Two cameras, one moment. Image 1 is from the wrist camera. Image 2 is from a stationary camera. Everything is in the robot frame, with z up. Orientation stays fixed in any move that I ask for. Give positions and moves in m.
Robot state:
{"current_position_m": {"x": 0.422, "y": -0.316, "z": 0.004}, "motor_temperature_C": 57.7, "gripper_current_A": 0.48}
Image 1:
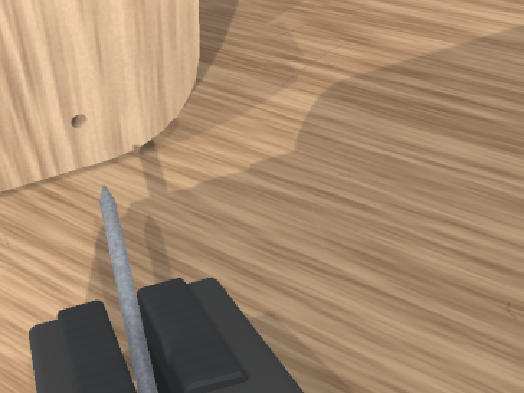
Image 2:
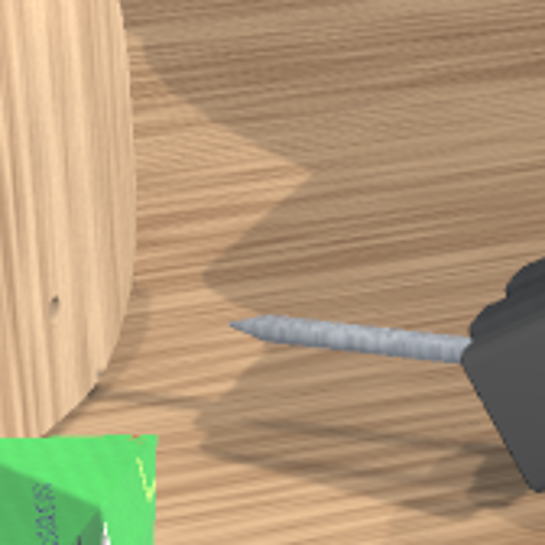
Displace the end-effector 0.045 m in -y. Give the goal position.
{"x": 0.422, "y": -0.361, "z": 0.004}
